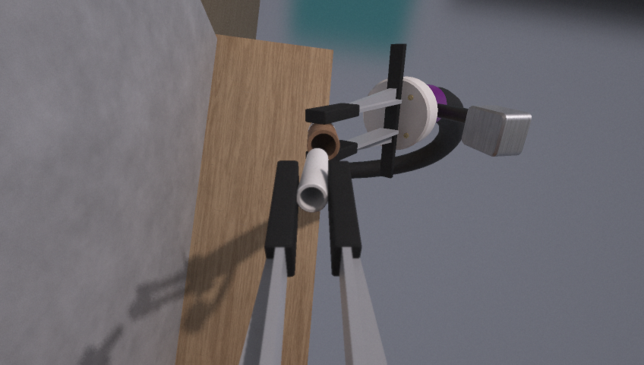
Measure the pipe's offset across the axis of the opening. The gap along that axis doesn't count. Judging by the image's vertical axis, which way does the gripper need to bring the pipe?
Up
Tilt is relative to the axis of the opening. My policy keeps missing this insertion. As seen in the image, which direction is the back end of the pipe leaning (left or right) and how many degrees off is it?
Left, 3 degrees
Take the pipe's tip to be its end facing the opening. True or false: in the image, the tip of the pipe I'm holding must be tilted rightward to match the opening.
False
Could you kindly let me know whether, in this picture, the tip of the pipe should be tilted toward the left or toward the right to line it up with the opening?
The tip should be tilted toward the left.
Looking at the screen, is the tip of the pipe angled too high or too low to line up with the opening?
Too low
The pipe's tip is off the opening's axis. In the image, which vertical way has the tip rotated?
Down
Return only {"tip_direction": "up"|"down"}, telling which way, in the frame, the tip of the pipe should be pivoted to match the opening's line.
{"tip_direction": "up"}
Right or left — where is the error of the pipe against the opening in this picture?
Left
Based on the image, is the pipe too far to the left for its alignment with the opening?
Yes
